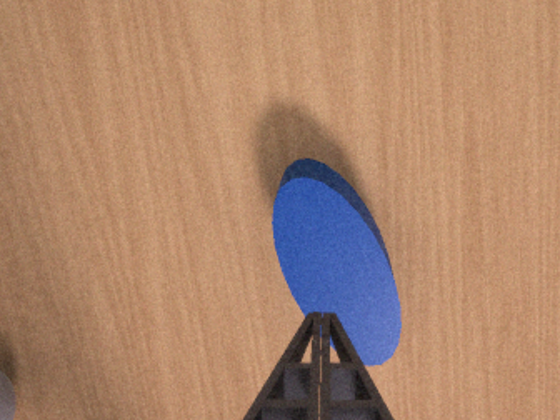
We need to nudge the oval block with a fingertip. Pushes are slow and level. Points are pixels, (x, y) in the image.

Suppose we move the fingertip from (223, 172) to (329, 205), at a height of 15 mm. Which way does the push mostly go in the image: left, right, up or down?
right

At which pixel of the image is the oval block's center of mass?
(338, 261)

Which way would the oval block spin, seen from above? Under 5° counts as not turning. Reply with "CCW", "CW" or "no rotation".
CW
